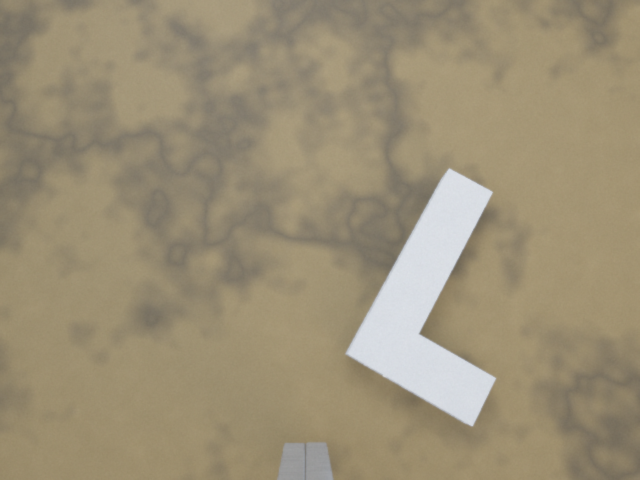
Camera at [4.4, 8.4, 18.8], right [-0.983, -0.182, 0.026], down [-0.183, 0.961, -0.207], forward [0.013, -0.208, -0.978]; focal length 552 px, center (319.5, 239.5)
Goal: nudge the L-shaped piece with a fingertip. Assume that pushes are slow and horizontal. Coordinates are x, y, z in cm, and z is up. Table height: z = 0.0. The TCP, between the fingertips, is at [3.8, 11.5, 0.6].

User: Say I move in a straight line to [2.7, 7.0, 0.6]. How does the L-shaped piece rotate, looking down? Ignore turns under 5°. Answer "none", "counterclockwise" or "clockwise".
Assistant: clockwise

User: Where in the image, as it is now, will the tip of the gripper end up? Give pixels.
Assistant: [362, 324]

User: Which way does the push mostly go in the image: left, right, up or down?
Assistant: up

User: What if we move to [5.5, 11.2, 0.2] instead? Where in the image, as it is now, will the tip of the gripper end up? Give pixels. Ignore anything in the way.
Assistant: [254, 437]

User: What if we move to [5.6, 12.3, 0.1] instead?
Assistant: [243, 474]

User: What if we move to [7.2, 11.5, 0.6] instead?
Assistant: [198, 441]
